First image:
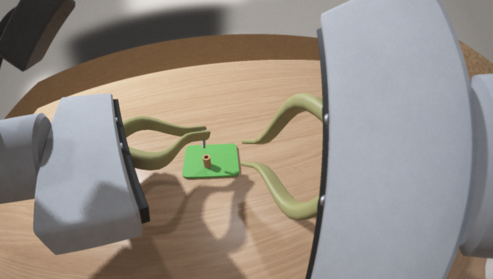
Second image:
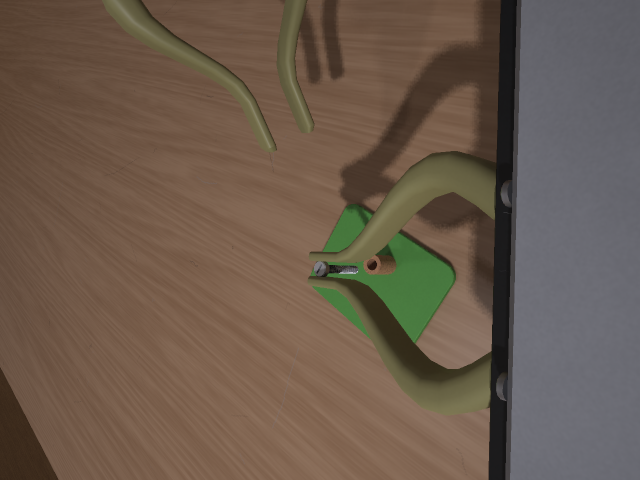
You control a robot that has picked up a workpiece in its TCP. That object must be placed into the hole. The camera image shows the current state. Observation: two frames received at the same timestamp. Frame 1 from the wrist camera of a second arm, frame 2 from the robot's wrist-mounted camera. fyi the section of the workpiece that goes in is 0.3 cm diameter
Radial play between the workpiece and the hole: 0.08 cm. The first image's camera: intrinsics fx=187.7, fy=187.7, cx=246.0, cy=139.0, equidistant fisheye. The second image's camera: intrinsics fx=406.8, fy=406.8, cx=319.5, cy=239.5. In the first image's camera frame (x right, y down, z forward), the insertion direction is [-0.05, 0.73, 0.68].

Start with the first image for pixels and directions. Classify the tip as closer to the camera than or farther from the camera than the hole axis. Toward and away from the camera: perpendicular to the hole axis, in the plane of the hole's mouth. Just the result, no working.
farther
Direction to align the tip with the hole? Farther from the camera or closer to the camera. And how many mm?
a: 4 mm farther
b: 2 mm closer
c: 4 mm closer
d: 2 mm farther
b
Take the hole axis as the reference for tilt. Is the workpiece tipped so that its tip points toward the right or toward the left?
Its tip points toward the left.
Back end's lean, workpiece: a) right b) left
a
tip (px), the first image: (203, 147)
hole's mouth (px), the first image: (206, 157)
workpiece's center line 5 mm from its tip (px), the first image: (203, 143)
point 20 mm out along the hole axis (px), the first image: (204, 142)
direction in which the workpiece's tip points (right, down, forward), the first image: [-0.14, 0.76, 0.63]
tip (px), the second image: (355, 269)
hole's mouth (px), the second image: (371, 264)
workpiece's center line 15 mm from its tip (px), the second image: (328, 269)
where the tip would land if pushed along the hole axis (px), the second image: (371, 269)
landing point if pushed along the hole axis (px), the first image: (205, 155)
